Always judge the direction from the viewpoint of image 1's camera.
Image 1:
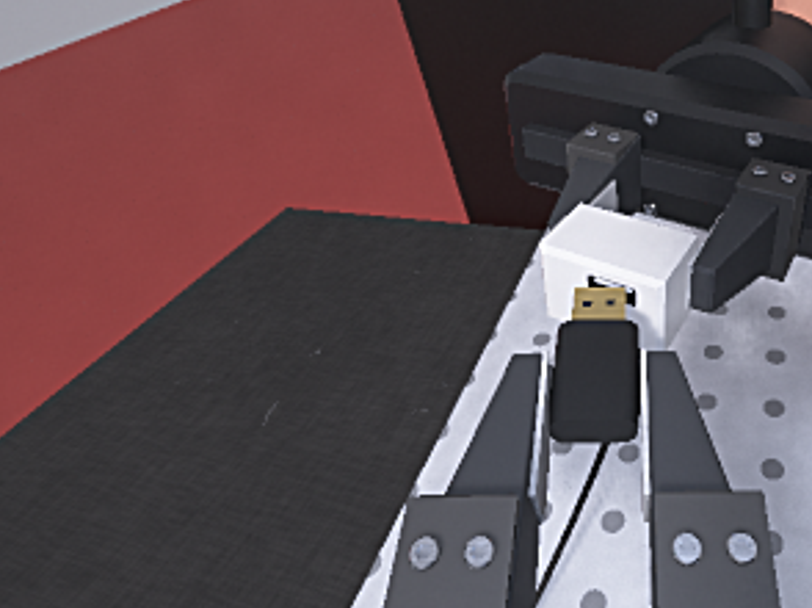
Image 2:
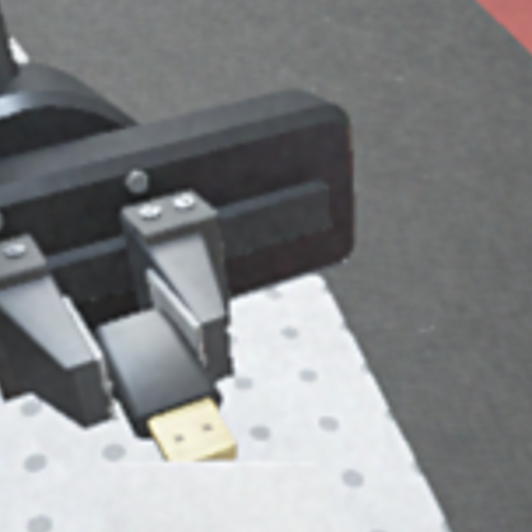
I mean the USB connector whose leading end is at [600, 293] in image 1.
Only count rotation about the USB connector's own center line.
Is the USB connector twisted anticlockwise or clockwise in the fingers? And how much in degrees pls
0°

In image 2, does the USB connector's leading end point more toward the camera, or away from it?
Toward
